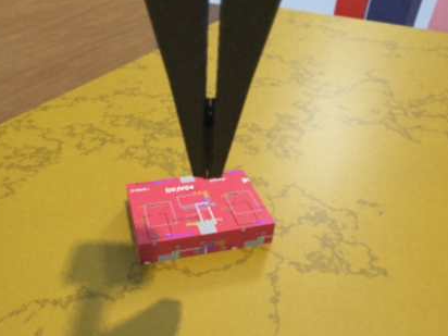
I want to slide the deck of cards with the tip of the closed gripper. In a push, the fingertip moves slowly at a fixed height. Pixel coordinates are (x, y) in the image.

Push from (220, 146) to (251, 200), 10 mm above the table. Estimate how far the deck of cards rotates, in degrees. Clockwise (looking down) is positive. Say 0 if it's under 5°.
33
